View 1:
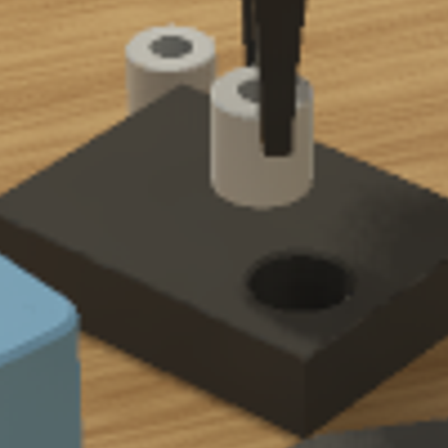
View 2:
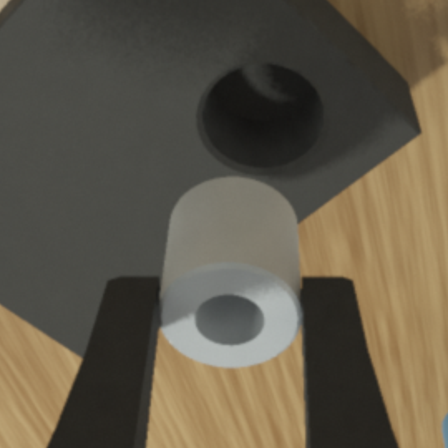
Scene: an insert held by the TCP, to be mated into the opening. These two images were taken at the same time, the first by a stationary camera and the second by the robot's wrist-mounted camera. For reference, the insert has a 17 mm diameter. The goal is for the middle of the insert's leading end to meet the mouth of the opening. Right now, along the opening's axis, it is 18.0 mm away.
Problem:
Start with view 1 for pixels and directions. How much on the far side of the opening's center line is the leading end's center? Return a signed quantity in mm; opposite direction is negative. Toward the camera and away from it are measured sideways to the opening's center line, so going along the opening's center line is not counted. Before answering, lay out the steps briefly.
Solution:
View 1: leading end at (261, 180), opening at (300, 280)
View 2: leading end at (233, 229), opening at (263, 120)
Let g be the gap along the axis, d the offset away from view 1's camera, and s the offset to the right in view 1
s ≈ -6.6 mm
In view 1 it looks 16.7 mm out along the axis: 0.83 g + 0.55 d = 16.7
In view 2 it looks -3.9 mm across the axis (right is positive): -0.99 d + 0.12 s = -3.9
Solving: g = 18.0 mm, d = 3.1 mm
Answer: 3.1
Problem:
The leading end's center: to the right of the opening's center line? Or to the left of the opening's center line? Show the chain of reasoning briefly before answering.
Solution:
Leading end at (261, 180), opening at (300, 280)
Gap along the axis ≈ 18.0 mm
Pushed straight in, it lands at (261, 269)
Its miss has a component of 38.7 px left
Scale that way ≈ 5.83 px/mm
Offset = 38.7 / 5.83 = 6.6 mm
Answer: Left
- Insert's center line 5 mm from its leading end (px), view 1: (261, 154)
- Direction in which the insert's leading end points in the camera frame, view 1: [0.01, 0.77, 0.64]
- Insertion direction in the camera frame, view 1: [0.01, 0.77, 0.64]
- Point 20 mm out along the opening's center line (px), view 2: (263, 200)
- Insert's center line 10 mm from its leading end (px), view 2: (231, 279)
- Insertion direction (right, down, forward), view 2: [0.00, -0.70, 0.72]
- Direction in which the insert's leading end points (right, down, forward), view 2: [0.00, -0.70, 0.72]
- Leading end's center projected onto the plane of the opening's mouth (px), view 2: (237, 156)
